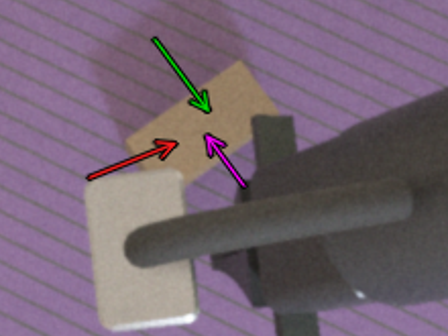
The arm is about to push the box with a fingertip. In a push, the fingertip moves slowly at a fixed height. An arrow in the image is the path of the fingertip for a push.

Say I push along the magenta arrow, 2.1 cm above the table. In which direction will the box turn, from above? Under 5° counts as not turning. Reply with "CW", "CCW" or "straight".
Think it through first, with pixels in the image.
The push goes from [244, 185] to [207, 136].
In the image, it goes mostly up.
The center of mass is at [200, 131].
The push's line passes through the center of mass.
Pushing up, through the center of mass, slides it with almost no turn.
Answer: straight
